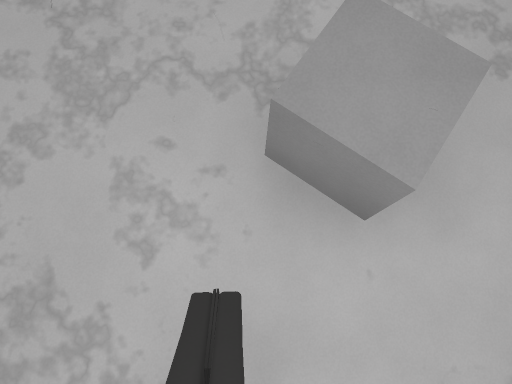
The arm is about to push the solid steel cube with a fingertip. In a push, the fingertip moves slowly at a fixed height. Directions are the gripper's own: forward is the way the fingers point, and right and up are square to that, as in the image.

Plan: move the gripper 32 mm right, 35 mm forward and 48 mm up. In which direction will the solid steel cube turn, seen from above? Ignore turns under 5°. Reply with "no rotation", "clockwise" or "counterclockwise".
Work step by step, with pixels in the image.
The push goes from (217, 306) to (309, 124).
In the image, it goes mostly up.
The center of mass is at (360, 116). Projected to the push's height, it's at (356, 122).
The push's line passes left of the center of mass.
Pushing up, left of the center of mass, turns it clockwise.
Answer: clockwise
